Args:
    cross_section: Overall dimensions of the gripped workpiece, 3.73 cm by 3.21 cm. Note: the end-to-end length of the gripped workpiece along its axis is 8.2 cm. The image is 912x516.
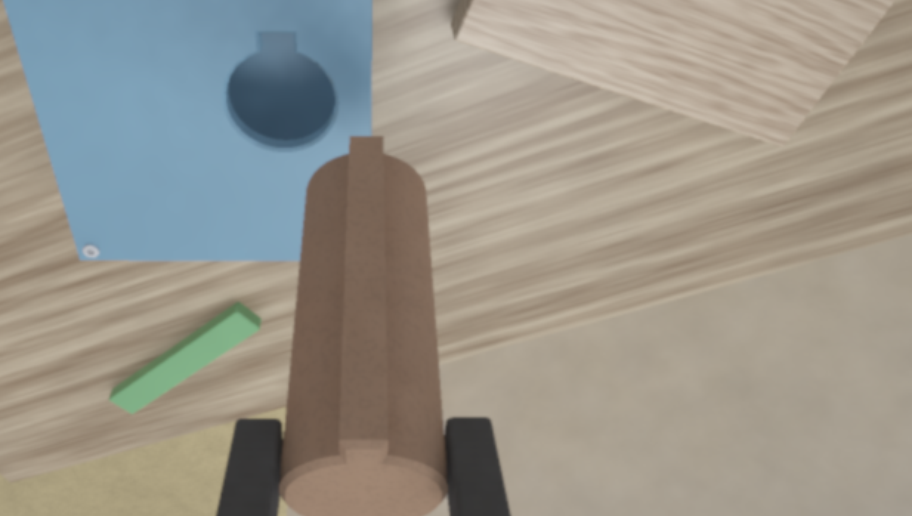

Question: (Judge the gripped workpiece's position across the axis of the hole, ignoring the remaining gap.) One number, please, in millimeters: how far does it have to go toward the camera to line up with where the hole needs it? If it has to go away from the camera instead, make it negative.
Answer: +2.8 mm

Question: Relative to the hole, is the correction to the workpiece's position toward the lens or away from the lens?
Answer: Toward the lens

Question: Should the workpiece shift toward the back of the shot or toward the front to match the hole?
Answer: Toward the front

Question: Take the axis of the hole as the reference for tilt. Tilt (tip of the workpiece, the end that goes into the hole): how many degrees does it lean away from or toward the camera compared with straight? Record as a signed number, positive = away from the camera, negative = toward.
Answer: -10°

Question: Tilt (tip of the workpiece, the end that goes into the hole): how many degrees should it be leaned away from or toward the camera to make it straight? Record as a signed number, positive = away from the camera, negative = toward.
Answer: 10°

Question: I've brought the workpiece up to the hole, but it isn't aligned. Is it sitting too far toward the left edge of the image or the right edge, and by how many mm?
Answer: The right edge, 26.9 mm

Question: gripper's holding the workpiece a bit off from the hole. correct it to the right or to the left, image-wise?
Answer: to the left
